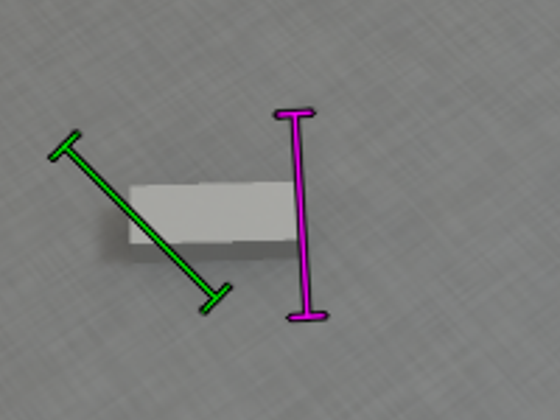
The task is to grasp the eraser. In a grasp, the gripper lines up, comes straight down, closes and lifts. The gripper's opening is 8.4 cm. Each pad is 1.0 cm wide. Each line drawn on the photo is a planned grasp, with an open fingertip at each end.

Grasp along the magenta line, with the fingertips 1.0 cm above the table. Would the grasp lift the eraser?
Yes.
